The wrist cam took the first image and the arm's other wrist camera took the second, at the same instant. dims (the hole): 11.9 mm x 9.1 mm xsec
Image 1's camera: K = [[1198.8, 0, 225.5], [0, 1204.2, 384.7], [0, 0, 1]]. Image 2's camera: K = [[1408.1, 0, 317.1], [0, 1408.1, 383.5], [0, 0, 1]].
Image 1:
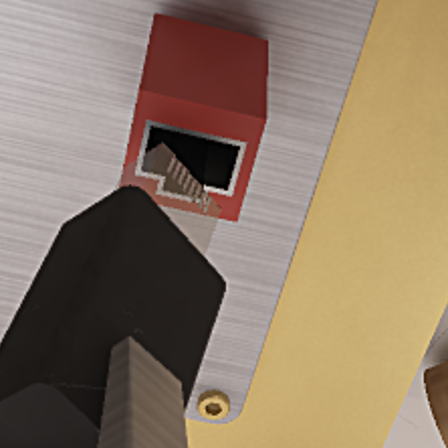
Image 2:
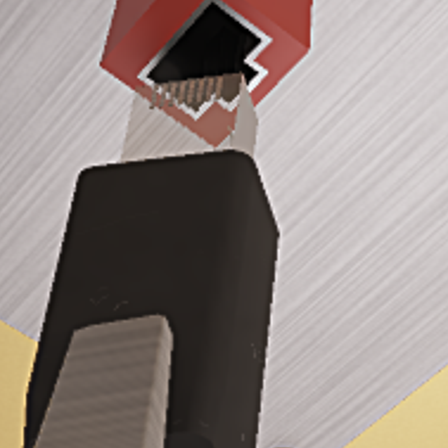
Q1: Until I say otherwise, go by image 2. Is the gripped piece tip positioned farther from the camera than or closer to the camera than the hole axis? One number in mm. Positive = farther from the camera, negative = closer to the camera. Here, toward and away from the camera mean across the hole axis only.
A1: +1.8

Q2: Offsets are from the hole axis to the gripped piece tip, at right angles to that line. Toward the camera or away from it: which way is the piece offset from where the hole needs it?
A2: Away

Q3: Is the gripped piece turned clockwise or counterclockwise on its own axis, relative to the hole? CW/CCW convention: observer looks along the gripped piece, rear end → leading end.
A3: Clockwise

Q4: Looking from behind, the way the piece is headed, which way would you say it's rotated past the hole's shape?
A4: Clockwise.

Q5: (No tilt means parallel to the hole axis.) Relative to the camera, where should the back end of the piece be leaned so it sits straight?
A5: Toward the camera

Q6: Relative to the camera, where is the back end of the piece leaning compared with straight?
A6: Away from the camera
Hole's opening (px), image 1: x=190, y=158
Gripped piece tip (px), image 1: x=174, y=186
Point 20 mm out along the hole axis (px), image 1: x=180, y=244
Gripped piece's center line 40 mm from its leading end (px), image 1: x=83, y=400
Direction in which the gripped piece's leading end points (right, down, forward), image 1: [0.20, -0.67, 0.71]
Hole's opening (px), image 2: x=203, y=58
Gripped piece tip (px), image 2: x=197, y=102
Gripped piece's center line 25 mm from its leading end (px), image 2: x=167, y=278
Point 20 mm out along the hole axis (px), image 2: x=186, y=162
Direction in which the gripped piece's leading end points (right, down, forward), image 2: [0.06, -0.79, 0.61]
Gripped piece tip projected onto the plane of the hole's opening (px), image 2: x=202, y=72
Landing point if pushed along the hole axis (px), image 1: x=177, y=162
